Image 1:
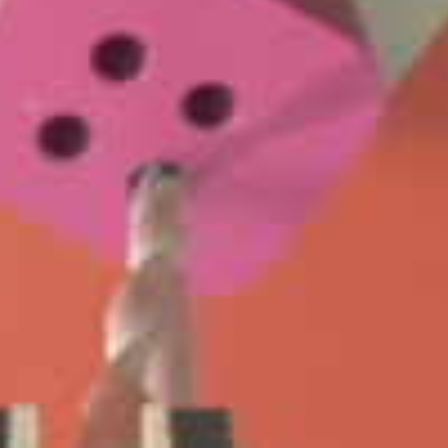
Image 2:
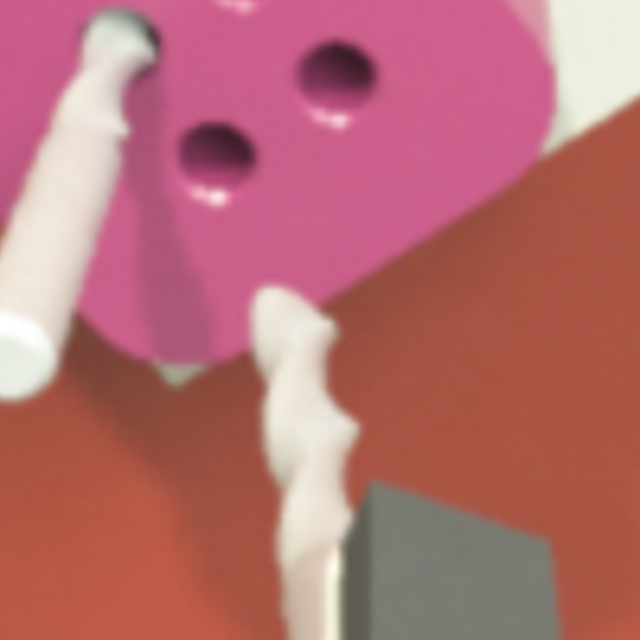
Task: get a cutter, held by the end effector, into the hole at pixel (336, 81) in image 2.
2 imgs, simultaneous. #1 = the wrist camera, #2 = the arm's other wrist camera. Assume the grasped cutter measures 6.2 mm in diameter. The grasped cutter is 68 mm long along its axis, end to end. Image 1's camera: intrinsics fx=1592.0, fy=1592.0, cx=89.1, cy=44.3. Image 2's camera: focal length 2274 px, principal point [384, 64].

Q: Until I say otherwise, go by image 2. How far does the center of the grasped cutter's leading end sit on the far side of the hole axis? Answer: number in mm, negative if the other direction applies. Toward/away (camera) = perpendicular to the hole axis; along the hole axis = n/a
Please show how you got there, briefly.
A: Image 2: leading end at [291, 313], hole at [336, 81]
Image 1: leading end at [170, 199], hole at [120, 60]
Let g be the gap along the axis, d the offset away from image 2's camera, and s the offset to the right in image 2
s ≈ -0.8 mm
In image 2 it looks 17.4 mm out along the axis: 0.42 g + 0.91 d = 17.4
In image 1 it looks 14.8 mm out along the axis: 0.47 g - 0.19 d - 0.86 s = 14.8
Solving: g = 31.8 mm, d = 4.4 mm
Final answer: +4.4
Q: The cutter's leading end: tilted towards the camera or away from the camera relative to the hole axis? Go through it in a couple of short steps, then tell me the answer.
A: Leading end at [291, 313]
30 mm back along its center line: [324, 515]
If it were straight, that would be at [254, 558]
The difference has a component of 48.1 px towards the camera
At about 13.42 px/mm, that's 48.1 / 13.42 = 3.6 mm
Its rear end leans asin(3.6 / 30) = 7° that way, so its leading end points away from the camera
Final answer: away
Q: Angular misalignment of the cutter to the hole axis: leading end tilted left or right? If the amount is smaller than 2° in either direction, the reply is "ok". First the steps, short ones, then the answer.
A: Leading end at [291, 313]
30 mm back along its center line: [324, 515]
If it were straight, that would be at [254, 558]
The difference has a component of 63.6 px right
At about 16.22 px/mm, that's 63.6 / 16.22 = 3.9 mm
Its rear end leans asin(3.9 / 30) = 7° that way, so its leading end points left
Final answer: left
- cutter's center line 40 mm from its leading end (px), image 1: [119, 423]
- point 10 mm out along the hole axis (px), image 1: [122, 100]
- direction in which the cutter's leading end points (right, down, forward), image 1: [0.15, -0.37, 0.92]
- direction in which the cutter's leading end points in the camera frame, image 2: [-0.11, -0.31, 0.94]
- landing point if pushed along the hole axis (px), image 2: [319, 128]
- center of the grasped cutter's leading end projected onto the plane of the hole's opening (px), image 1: [159, 57]
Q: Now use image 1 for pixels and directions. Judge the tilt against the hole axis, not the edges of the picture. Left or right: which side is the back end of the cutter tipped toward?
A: Left
